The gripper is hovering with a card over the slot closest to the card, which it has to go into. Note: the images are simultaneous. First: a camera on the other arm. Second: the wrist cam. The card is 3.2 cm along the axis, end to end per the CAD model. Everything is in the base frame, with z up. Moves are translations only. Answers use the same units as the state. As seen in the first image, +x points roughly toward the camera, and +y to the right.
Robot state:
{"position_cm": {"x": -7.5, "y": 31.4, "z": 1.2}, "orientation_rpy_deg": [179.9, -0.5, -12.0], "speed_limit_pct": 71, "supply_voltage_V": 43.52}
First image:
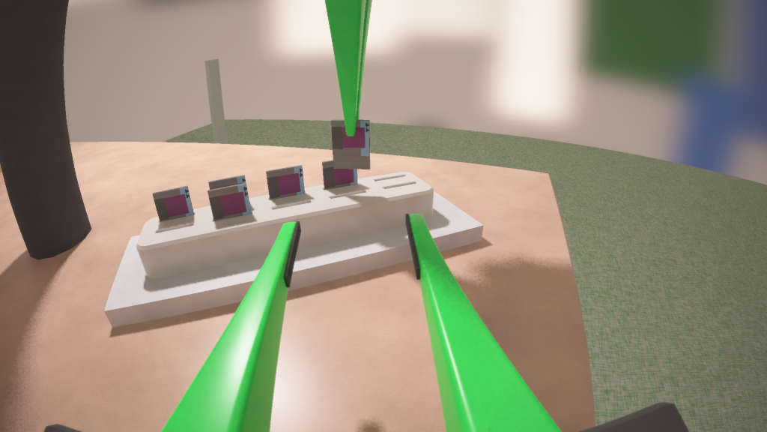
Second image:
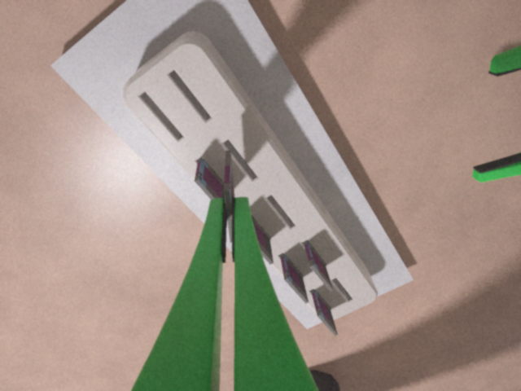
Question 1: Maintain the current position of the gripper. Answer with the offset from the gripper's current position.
{"x": 0.0, "y": 0.0, "z": 0.0}
